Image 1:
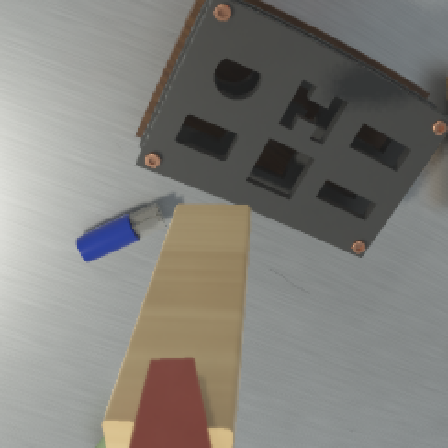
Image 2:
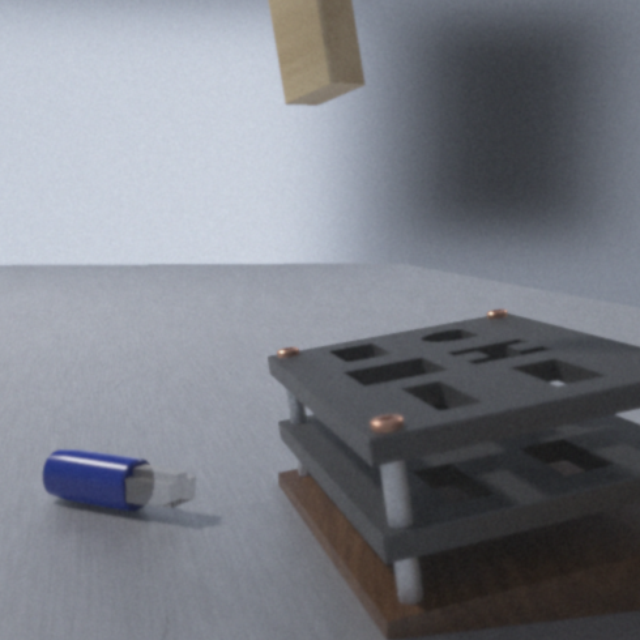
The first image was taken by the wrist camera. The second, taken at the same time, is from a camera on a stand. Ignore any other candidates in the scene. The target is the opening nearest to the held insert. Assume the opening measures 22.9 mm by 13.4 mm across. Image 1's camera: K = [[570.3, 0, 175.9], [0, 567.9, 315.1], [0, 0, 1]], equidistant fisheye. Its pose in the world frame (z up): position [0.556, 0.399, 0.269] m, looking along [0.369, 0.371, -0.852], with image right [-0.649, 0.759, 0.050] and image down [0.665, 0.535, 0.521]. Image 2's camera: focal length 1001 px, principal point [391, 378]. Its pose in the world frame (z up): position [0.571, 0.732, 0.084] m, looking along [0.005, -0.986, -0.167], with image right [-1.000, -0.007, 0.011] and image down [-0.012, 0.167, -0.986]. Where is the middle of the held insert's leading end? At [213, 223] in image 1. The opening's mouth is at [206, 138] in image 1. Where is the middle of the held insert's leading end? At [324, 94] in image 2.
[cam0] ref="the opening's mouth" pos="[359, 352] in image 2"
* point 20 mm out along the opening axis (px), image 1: [208, 157]
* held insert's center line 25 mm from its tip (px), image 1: [205, 264]
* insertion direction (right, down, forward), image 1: [0.01, -0.63, 0.77]
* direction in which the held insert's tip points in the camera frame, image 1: [0.14, -0.57, 0.81]
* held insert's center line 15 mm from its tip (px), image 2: [315, 38]
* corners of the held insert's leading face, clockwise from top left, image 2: [283, 104], [332, 82], [367, 84], [318, 105]
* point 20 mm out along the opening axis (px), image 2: [349, 282]
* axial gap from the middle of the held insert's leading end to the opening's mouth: 71.1 mm
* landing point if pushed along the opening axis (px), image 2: [361, 351]
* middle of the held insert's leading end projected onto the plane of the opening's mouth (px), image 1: [205, 135]

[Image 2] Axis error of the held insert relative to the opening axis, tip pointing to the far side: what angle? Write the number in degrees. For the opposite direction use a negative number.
-9

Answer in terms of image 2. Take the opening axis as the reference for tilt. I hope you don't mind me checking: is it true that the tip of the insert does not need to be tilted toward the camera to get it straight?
Yes

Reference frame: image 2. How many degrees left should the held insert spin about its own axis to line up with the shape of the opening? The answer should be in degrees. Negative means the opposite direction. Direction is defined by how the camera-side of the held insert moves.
+26

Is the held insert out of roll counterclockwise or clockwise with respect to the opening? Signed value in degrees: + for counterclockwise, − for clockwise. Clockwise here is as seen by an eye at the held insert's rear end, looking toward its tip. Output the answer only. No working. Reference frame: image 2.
+26

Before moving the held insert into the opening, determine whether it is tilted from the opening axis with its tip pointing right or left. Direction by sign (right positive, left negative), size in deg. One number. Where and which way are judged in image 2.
+1

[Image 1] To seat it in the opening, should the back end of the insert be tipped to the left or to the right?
right

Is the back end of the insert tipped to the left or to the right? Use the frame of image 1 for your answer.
left
